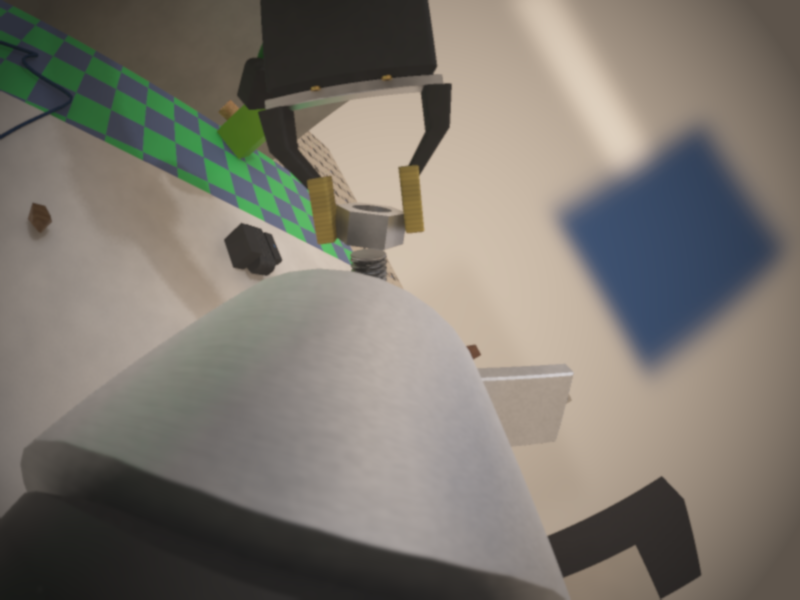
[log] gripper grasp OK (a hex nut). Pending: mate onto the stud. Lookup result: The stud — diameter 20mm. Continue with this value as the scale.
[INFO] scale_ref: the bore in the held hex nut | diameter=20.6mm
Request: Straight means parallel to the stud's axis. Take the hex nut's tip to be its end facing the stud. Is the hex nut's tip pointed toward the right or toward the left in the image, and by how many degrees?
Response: Toward the left, 8°
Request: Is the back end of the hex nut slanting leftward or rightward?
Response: It slants rightward.
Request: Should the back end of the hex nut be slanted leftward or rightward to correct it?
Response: It should be slanted leftward.
